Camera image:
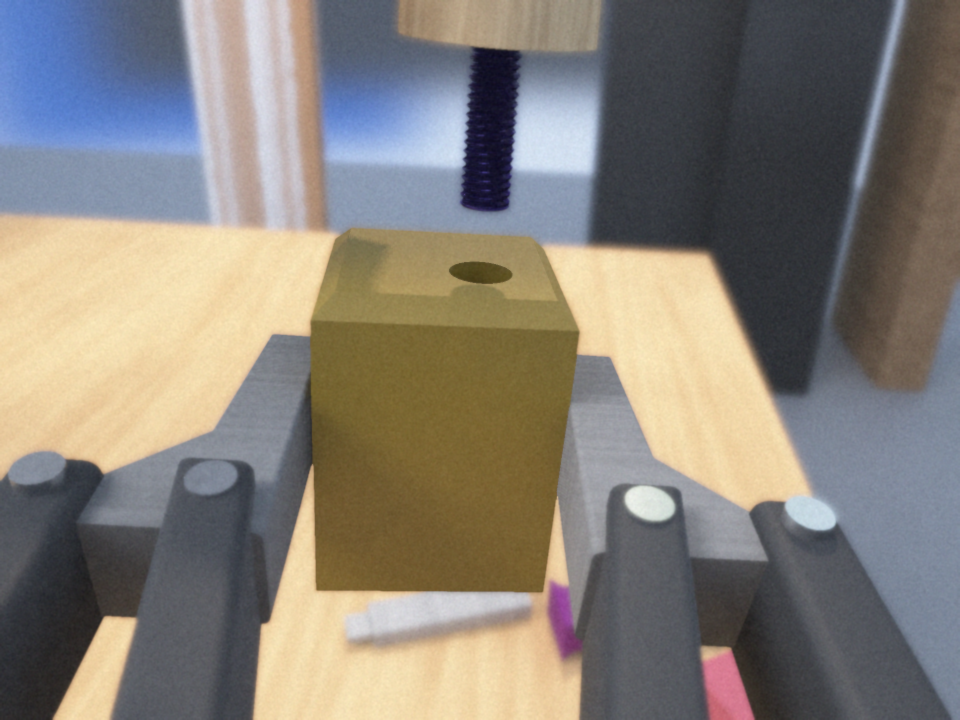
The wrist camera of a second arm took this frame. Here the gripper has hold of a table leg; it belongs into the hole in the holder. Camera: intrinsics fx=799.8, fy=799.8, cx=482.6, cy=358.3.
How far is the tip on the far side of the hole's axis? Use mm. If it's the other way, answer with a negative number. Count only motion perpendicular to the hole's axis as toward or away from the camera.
-0.1

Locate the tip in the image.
(484, 205)

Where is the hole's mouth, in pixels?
(480, 272)

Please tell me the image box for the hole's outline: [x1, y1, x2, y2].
[449, 261, 512, 283]

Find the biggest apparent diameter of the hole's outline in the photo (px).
64

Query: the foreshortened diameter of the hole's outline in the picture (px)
22

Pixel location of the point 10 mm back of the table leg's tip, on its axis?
(491, 114)

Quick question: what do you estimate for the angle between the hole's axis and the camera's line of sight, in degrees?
70

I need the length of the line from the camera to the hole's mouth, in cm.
9.4 cm

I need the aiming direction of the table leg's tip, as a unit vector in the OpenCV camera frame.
[-0.08, 0.90, 0.44]

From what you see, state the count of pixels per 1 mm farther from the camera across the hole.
2.9

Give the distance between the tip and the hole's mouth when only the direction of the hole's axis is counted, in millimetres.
8.0

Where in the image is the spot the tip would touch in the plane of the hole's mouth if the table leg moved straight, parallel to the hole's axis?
(479, 272)

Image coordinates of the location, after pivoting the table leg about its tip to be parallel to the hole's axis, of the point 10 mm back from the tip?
(491, 114)
